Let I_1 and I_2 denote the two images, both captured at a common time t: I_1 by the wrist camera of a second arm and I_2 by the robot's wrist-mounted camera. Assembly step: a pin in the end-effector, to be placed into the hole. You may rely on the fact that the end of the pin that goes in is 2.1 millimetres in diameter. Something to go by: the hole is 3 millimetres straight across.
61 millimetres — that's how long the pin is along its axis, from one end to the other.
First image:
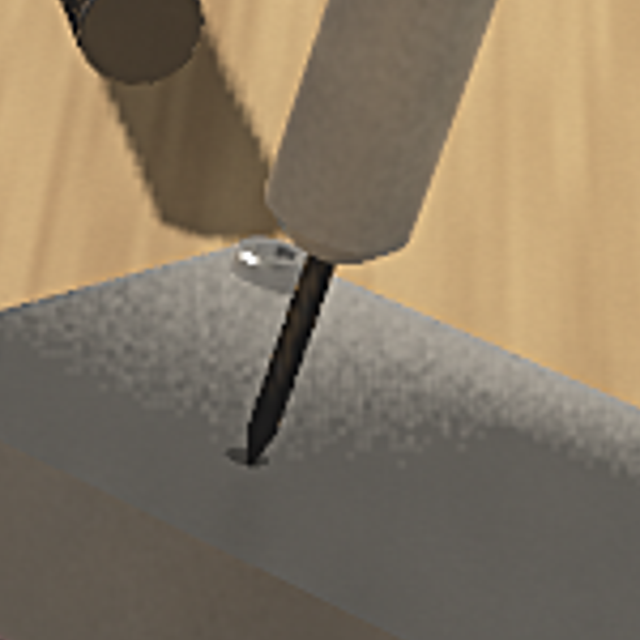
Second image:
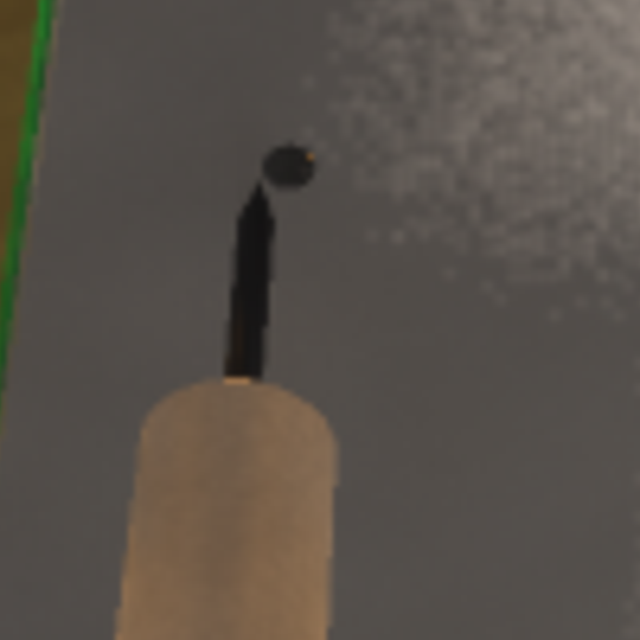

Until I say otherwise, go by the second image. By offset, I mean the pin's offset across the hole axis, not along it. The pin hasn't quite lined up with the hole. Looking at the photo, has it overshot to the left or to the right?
It has overshot to the left.

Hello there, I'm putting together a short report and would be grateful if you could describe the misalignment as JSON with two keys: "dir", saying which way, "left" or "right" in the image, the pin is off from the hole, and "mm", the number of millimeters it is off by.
{"dir": "left", "mm": 1.7}

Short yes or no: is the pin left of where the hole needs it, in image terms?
Yes

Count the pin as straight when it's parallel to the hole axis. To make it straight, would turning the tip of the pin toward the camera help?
No

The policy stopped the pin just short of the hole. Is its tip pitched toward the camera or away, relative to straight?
Its tip is pitched toward the camera.

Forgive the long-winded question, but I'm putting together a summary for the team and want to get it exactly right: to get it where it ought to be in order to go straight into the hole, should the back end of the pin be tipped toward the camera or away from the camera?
Toward

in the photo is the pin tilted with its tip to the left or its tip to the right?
right

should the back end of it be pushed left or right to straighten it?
right

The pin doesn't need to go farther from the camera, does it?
No, it doesn't.

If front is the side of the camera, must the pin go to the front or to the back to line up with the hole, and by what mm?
To the front, 1.0 mm.
